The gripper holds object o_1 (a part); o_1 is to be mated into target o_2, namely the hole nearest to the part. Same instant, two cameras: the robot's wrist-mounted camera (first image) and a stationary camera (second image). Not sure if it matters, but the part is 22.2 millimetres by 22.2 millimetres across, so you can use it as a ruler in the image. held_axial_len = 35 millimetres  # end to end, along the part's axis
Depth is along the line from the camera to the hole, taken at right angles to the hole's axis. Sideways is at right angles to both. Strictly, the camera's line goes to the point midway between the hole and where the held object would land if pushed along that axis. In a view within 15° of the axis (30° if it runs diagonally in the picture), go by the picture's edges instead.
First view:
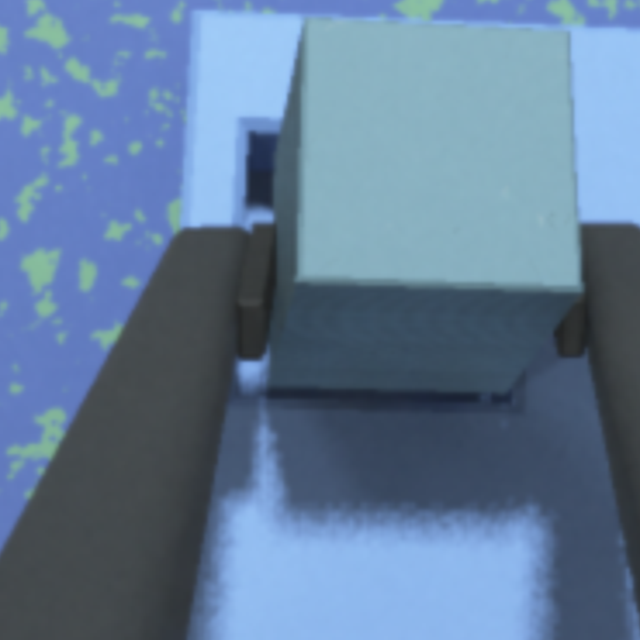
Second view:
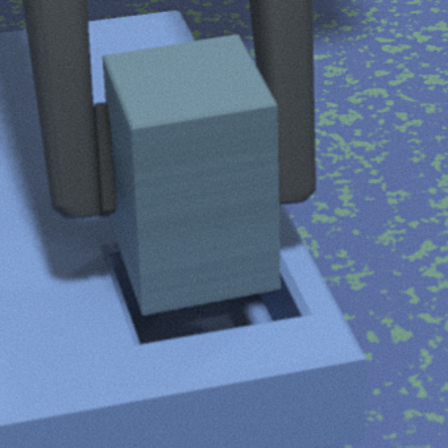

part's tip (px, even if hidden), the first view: [387, 273]
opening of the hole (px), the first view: [377, 261]
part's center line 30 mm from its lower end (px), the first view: [431, 168]
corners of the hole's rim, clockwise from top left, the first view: [247, 127], [508, 137], [514, 401], [236, 395]
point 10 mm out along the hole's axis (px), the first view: [387, 233]
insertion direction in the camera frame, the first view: [-0.10, 0.44, 0.89]
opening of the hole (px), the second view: [202, 278]
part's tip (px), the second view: [195, 262]
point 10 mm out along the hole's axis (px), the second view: [201, 226]
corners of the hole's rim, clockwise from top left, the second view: [107, 247], [258, 223], [303, 312], [140, 340]
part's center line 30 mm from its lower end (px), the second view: [188, 104]
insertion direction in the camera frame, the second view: [0.00, 0.91, 0.41]
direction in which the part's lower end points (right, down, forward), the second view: [0.02, 0.89, 0.45]
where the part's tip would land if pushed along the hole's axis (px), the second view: [195, 273]
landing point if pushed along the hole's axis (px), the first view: [384, 279]
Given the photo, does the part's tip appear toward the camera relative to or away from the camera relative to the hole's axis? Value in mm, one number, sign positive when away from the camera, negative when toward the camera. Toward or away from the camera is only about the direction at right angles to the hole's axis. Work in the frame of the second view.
1.5
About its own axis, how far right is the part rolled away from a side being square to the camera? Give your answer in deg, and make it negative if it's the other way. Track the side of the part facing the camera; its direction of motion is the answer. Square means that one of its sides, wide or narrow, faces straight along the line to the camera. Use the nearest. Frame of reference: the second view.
12
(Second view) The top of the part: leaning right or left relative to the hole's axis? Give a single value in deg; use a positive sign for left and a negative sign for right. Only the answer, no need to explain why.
1
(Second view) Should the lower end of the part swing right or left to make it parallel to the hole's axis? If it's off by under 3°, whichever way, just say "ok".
ok
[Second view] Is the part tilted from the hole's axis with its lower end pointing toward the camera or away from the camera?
away
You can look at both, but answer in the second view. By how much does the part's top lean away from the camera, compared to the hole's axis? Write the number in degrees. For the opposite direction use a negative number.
-3
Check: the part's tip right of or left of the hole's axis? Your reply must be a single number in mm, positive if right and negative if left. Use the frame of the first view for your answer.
1.3
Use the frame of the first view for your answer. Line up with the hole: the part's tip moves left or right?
left
